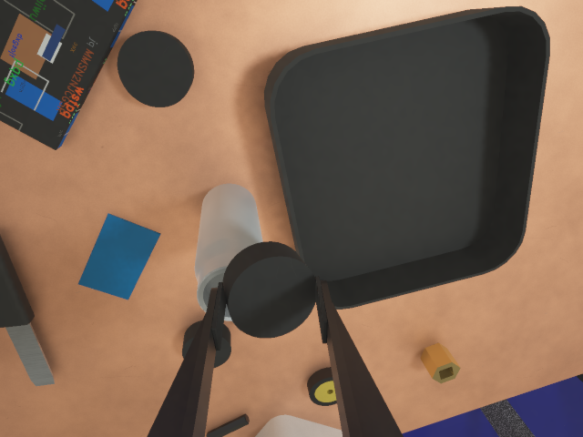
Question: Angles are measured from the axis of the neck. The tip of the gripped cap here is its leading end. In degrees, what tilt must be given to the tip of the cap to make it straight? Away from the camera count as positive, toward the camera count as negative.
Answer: -7.2°
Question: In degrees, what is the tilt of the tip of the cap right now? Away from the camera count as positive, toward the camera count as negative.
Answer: +7.2°
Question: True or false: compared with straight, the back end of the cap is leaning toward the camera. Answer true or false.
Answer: true
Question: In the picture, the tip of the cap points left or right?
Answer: left
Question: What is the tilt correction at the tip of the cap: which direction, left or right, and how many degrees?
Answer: Right, 8.8°
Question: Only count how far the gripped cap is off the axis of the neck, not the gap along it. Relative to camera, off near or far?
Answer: Near
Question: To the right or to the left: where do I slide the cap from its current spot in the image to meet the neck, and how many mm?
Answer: To the left, 15.9 mm
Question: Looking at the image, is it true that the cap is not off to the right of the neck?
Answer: No
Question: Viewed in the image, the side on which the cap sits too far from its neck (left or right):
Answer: Right
